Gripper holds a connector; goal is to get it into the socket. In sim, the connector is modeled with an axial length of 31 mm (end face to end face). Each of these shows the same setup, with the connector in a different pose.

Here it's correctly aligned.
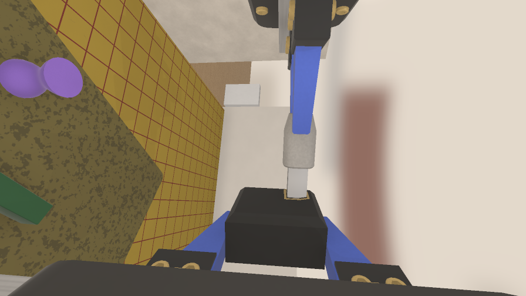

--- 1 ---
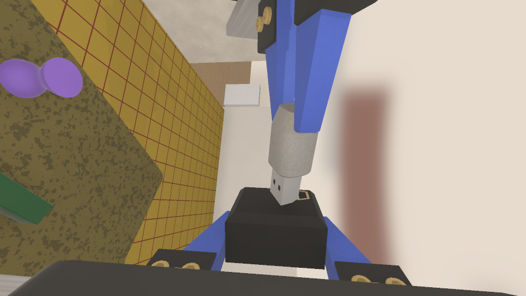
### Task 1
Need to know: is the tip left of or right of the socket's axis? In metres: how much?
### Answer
0.0042 m left

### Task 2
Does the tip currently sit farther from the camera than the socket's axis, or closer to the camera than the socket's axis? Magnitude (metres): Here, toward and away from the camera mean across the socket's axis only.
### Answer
0.0115 m closer

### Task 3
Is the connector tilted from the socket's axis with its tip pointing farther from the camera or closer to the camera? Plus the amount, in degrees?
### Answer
16° farther

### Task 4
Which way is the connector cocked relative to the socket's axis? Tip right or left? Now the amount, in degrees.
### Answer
5° left

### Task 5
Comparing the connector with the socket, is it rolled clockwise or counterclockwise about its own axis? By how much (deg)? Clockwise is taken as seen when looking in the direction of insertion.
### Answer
29° counterclockwise
